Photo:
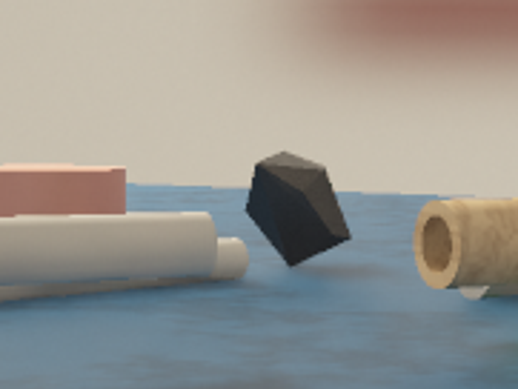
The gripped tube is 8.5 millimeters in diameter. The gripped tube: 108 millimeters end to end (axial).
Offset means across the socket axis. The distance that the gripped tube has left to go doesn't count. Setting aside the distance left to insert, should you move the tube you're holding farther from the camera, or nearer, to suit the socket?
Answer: Farther
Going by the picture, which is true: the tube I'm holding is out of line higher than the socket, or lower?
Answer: higher
